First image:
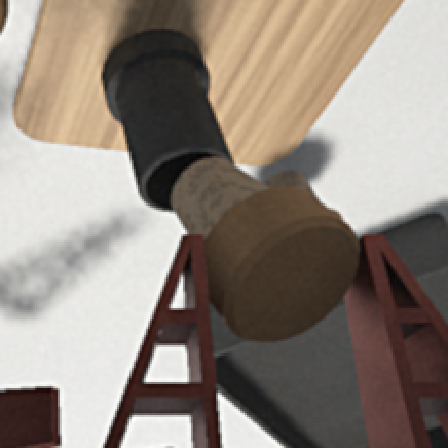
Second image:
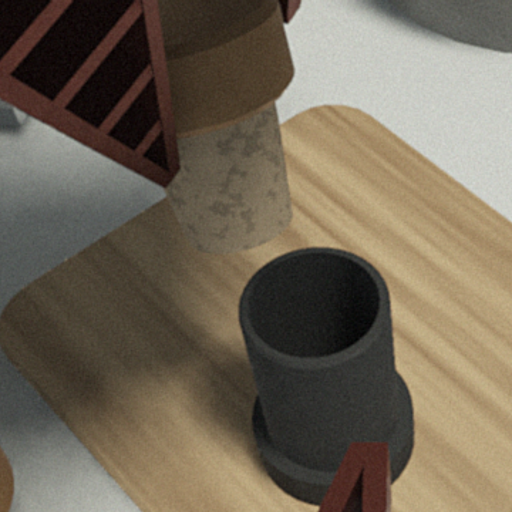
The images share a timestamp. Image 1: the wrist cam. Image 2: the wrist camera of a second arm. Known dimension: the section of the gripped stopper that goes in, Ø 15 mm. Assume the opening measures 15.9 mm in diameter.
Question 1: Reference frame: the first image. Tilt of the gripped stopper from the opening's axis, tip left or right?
left
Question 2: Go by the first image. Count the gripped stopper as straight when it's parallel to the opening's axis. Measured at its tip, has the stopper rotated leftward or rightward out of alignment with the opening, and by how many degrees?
Leftward, 17°
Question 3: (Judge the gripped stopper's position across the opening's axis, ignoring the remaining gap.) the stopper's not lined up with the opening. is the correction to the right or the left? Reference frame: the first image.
to the left
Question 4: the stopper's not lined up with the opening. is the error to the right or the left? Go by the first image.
to the right
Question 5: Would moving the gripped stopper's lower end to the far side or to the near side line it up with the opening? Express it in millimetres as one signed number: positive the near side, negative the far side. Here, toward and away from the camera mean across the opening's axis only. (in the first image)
-8
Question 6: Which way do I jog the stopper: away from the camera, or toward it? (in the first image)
away
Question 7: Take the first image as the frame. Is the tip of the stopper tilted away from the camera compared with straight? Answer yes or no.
yes
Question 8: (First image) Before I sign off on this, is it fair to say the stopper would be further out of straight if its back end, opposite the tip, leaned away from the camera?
No
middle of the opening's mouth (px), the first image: [187, 182]
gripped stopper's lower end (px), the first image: [205, 191]
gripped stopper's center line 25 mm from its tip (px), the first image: [297, 286]
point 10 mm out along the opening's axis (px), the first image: [201, 225]
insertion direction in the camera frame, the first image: [-0.16, -0.74, 0.65]
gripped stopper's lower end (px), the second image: [240, 224]
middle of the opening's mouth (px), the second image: [314, 303]
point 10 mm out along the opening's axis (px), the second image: [305, 250]
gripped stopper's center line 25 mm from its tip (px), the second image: [176, 15]
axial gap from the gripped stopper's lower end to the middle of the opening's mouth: 10 mm
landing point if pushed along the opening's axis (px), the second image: [252, 277]
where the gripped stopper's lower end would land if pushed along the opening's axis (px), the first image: [191, 148]
